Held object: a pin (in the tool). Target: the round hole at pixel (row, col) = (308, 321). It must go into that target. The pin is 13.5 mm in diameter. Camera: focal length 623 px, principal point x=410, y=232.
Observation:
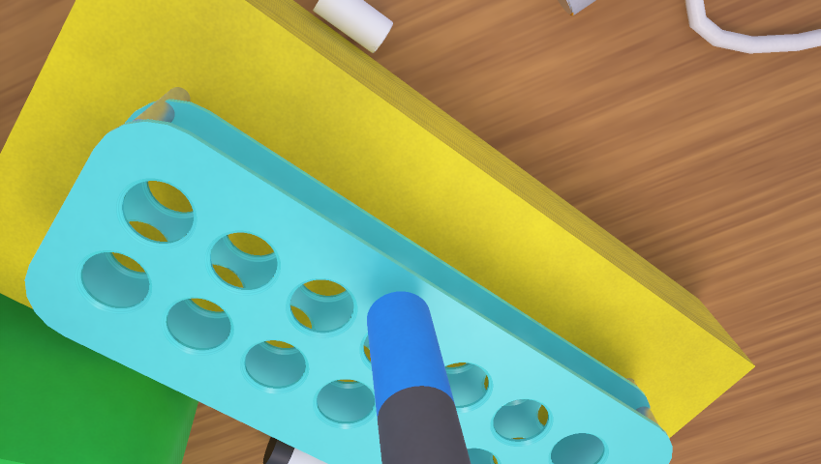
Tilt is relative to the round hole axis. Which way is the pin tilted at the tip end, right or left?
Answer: Left
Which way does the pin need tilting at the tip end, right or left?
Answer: Right
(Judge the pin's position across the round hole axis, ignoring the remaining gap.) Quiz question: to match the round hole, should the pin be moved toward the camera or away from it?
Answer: Away from it
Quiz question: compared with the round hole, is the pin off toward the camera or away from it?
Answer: Toward it
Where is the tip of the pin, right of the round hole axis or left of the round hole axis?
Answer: Right
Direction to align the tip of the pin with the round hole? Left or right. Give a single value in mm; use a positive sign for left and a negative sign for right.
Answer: 16.5
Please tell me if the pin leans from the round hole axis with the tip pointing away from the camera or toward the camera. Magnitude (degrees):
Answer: 0°
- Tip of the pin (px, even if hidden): x=397, y=313
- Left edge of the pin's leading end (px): x=375, y=313
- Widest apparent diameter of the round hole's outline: 64 px
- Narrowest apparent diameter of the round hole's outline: 53 px
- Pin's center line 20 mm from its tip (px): x=409, y=374
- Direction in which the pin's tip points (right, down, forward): [-0.12, -0.45, 0.88]
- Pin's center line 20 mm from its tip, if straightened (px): x=400, y=373
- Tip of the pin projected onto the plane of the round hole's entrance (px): x=397, y=301
